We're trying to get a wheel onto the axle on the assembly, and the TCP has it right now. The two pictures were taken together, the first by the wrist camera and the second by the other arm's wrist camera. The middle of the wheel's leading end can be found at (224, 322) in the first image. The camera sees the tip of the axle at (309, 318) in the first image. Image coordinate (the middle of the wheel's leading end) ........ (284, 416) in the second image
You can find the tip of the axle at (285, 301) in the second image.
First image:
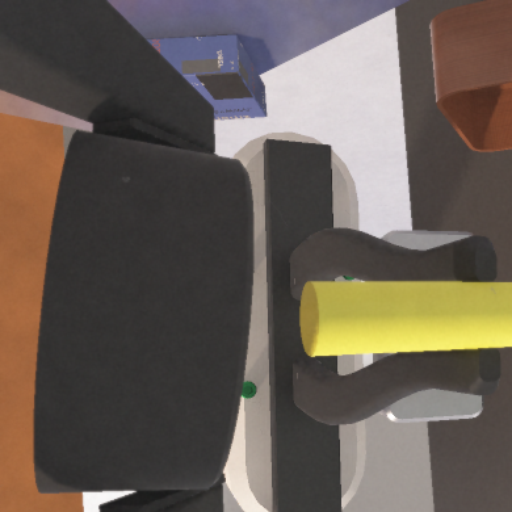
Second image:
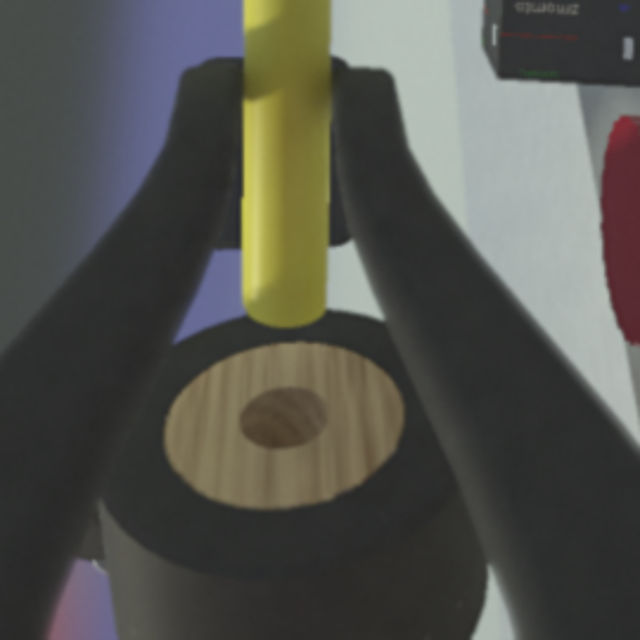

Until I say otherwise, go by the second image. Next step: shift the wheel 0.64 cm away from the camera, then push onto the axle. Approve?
No. Swing the wheel's back end 6.0° left, pivoting on its leading end. Then make that move, and guide it straight on.
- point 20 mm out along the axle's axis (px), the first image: (130, 322)
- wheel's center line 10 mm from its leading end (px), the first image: (137, 315)
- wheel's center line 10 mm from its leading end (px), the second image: (293, 500)
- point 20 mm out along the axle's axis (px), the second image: (283, 464)
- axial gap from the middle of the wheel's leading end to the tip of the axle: 0.92 cm
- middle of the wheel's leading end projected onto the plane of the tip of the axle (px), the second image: (284, 337)
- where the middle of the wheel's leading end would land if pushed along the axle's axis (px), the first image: (296, 320)
